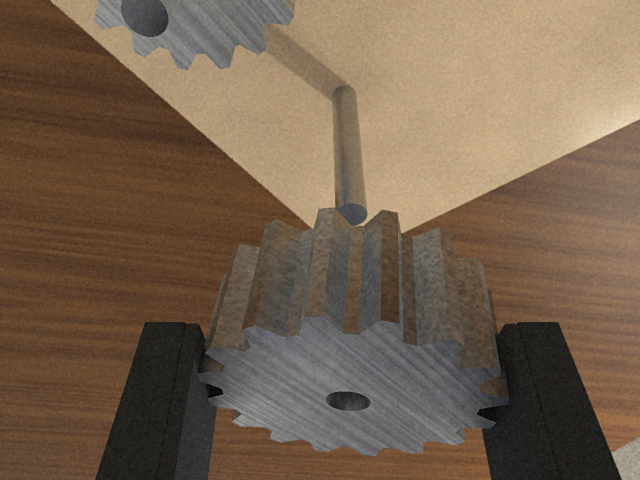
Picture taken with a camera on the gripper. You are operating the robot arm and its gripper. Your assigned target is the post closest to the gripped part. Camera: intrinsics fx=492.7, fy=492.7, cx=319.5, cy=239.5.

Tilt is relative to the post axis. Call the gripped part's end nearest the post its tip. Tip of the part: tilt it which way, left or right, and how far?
5.3° to the left
